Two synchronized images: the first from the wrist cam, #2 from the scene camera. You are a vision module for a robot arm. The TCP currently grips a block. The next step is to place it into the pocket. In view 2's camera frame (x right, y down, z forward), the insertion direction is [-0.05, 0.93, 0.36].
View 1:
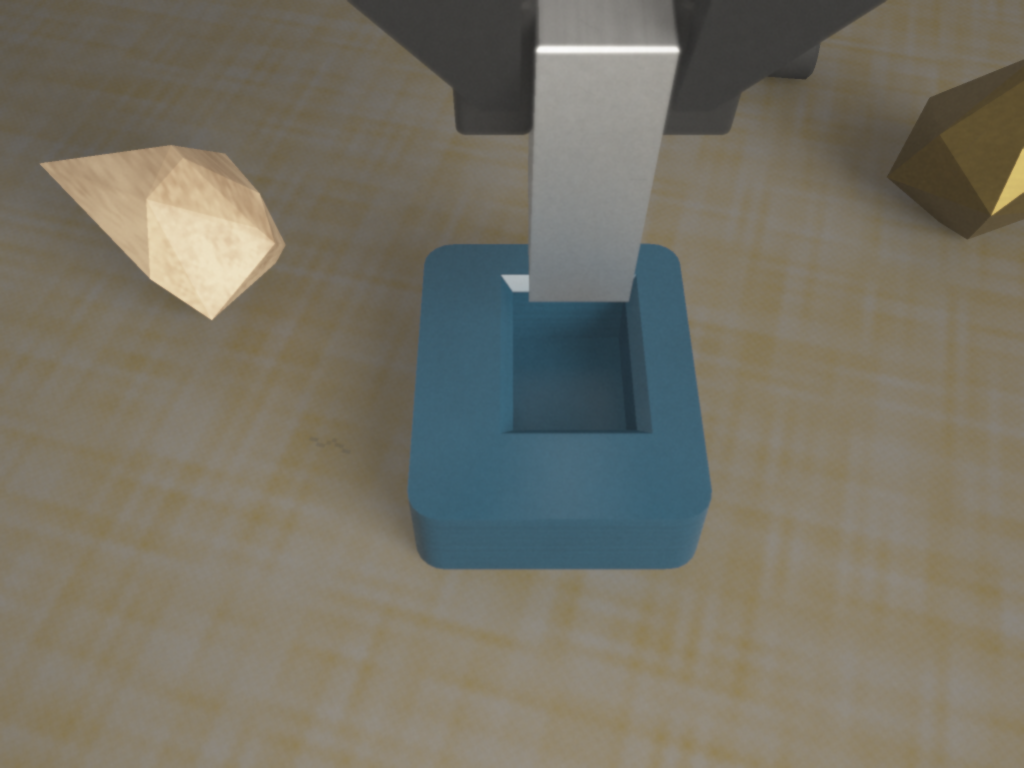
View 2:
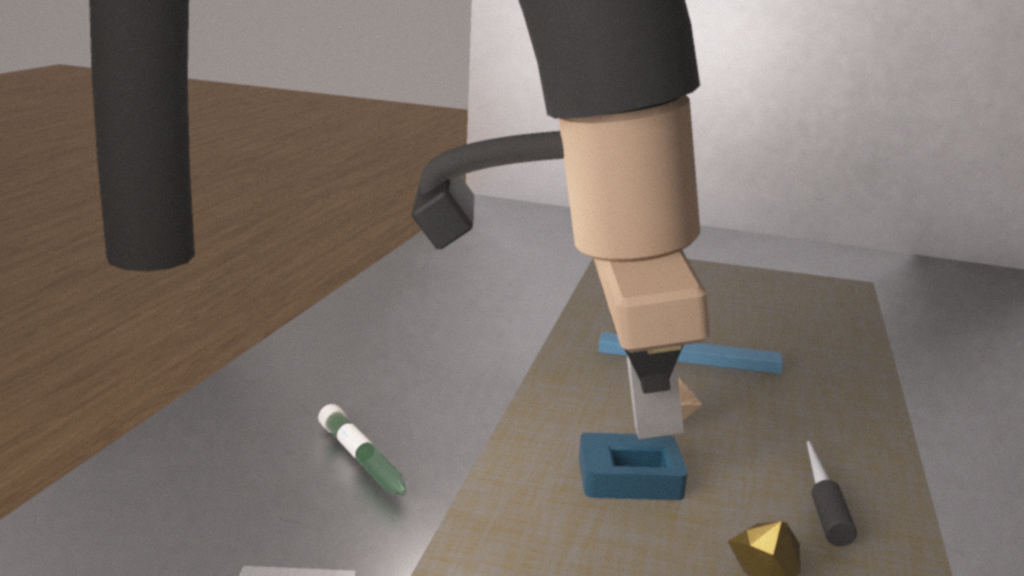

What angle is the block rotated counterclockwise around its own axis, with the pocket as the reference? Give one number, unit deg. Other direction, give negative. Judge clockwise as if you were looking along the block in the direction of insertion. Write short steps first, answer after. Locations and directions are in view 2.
Across its leading end, its midline runs from x=636, y=432 to x=681, y=426
Matched to the pocket, that would run from x=636, y=432 to x=681, y=426
So it's rolled about 0°
Final answer: 0

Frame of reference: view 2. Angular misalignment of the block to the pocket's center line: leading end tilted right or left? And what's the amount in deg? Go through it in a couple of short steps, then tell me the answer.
Leading end at x=658, y=429
20 mm back along its center line: x=655, y=397
If it were straight, that would be at x=662, y=396
The difference has a component of 7.1 px left
At about 1.89 px/mm, that's 7.1 / 1.89 = 3.8 mm
Its rear end leans asin(3.8 / 20) = 11° that way, so its leading end points right
Final answer: Right, 11 deg
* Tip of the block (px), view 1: x=576, y=233
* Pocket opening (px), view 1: x=572, y=349
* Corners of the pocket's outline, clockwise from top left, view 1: x=512, y=283, x=625, y=283, x=638, y=422, x=512, y=422
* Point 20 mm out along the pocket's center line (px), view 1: x=578, y=260
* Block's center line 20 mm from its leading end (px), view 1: x=584, y=147
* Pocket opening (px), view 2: x=639, y=456
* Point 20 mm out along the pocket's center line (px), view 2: x=643, y=423
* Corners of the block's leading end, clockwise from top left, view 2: x=634, y=426, x=678, y=420, x=683, y=433, x=638, y=439
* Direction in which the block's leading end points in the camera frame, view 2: [0.15, 0.92, 0.36]
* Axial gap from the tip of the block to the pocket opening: 16.9 mm
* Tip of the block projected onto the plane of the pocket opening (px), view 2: x=655, y=456
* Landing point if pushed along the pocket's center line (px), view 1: x=571, y=308

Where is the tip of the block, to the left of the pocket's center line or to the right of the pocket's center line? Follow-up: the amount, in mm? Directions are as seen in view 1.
Left, 0.5 mm

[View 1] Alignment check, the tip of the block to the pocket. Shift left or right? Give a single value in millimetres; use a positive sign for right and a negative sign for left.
0.5
